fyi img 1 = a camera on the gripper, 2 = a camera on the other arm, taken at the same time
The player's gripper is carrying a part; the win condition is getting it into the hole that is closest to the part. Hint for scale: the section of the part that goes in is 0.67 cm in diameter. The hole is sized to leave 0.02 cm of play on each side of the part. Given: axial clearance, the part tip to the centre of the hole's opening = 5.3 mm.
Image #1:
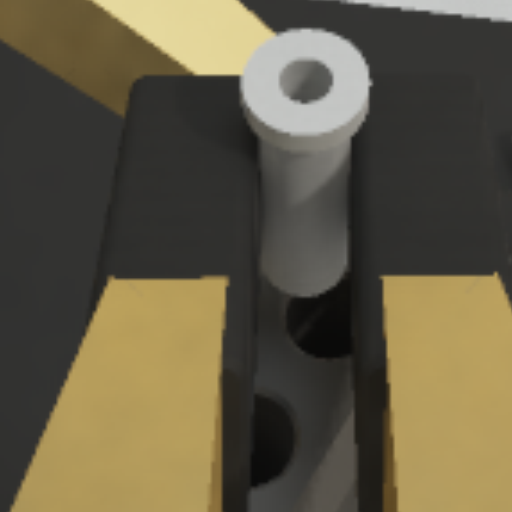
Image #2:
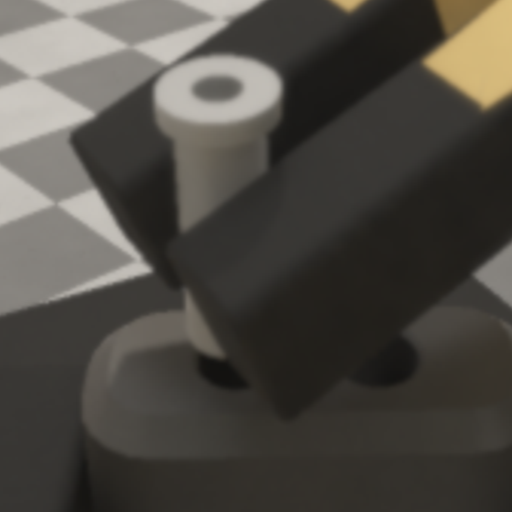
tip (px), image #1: (304, 257)
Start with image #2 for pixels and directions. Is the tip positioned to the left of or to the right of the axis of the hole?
left
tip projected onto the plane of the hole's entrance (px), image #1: (304, 294)
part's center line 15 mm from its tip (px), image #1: (305, 142)
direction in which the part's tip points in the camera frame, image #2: [0.02, 0.89, 0.45]
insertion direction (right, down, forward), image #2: [0.02, 0.89, 0.45]
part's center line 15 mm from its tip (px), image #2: (222, 171)
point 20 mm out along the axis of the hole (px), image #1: (332, 165)
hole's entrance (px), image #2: (239, 356)
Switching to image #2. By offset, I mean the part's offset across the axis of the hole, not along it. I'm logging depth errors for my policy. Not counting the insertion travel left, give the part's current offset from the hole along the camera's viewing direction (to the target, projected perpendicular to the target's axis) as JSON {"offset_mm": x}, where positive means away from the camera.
{"offset_mm": -2.6}
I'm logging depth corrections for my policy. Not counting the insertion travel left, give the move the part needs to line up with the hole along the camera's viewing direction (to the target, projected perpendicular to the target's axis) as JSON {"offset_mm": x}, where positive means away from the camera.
{"offset_mm": 2.6}
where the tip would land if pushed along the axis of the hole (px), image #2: (232, 378)
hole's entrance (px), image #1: (329, 314)
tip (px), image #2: (230, 327)
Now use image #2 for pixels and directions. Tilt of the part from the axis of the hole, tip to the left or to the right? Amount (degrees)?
0°
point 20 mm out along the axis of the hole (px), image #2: (229, 155)
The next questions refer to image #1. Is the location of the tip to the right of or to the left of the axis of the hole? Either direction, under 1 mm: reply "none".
left
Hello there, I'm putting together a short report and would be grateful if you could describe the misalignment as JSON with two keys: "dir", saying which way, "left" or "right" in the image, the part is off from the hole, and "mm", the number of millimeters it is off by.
{"dir": "left", "mm": 2.0}
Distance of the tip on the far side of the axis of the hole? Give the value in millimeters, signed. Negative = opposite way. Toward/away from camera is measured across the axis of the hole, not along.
1.7
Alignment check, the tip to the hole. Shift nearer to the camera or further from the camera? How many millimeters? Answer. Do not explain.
1.7 mm nearer
